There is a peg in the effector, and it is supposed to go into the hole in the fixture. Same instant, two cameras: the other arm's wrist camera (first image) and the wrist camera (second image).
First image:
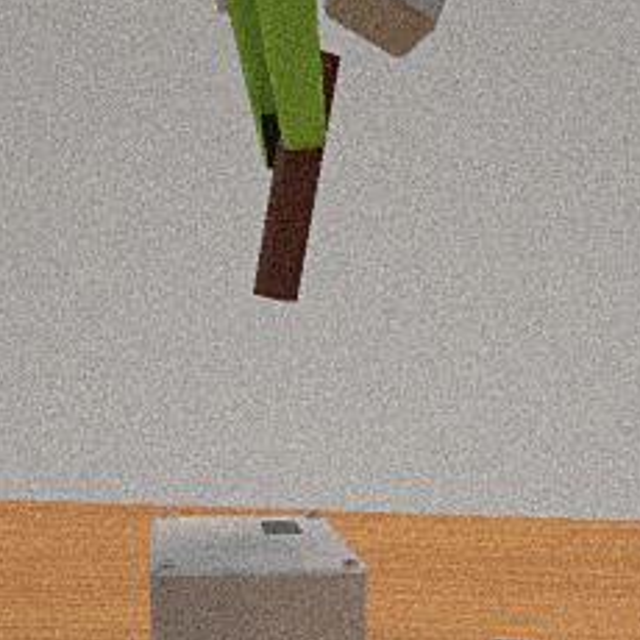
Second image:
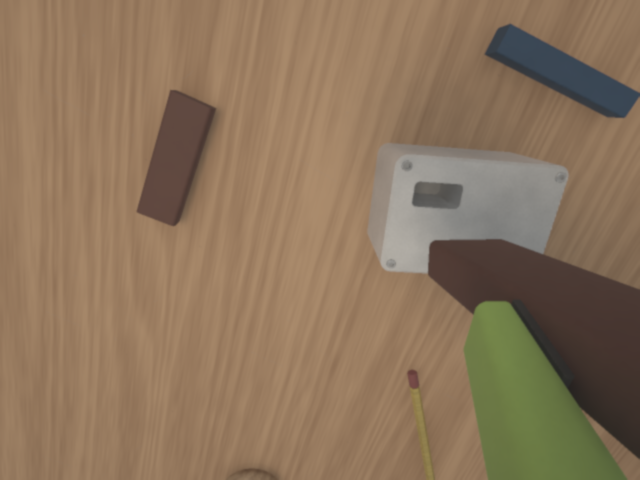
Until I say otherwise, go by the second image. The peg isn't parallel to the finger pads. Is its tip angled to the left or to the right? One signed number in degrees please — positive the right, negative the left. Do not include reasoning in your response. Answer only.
-3

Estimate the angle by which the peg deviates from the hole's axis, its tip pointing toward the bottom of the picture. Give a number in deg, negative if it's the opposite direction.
10

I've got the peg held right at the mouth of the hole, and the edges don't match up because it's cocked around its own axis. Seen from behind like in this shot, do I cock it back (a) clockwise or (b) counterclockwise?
a

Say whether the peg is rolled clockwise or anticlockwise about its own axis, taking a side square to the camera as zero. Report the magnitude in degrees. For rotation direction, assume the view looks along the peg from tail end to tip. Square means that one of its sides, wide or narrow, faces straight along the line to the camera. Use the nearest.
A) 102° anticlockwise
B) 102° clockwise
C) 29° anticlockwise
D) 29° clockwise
C
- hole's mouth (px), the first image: (281, 527)
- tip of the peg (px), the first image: (274, 297)
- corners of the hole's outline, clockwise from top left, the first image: (259, 520), (295, 520), (304, 534), (266, 534)
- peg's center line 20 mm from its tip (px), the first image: (284, 237)
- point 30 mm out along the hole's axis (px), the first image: (282, 441)
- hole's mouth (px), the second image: (437, 195)
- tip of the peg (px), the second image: (467, 258)
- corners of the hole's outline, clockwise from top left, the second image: (416, 181), (464, 184), (459, 209), (411, 206)
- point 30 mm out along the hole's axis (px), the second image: (460, 213)
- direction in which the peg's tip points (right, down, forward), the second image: [-0.05, -0.20, 0.98]
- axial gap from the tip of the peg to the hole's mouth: 77.8 mm
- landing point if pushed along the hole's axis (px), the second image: (404, 195)
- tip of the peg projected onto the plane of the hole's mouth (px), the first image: (273, 518)

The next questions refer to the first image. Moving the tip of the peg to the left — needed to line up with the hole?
no

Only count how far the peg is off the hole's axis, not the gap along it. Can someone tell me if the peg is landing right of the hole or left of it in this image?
It's landing left of it.
